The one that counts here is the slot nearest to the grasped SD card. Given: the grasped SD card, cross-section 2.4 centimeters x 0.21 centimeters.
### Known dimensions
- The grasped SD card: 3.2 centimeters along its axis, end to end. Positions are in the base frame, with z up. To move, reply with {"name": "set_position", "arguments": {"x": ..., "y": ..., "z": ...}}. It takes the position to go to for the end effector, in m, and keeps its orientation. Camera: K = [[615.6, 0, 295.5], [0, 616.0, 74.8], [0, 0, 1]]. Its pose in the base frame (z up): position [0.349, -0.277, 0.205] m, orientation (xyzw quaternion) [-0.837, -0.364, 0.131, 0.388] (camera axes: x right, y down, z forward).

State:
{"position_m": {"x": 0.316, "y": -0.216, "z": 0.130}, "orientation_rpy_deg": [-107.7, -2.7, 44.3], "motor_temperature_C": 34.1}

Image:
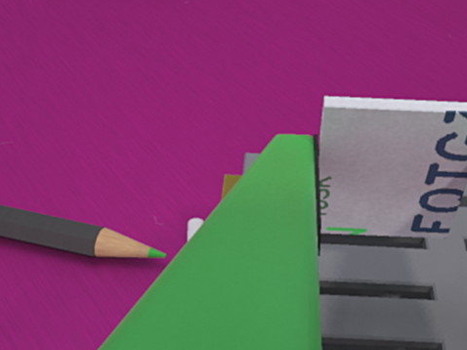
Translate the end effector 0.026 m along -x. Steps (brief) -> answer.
Now at {"x": 0.316, "y": -0.216, "z": 0.130}
Move by {"x": -0.026, "y": 0.000, "z": 0.000}
x: 0.316 - 0.026 = 0.290
y: -0.216 + 0.000 = -0.216
z: 0.130 + 0.000 = 0.130
Answer: {"name": "set_position", "arguments": {"x": 0.290, "y": -0.216, "z": 0.130}}
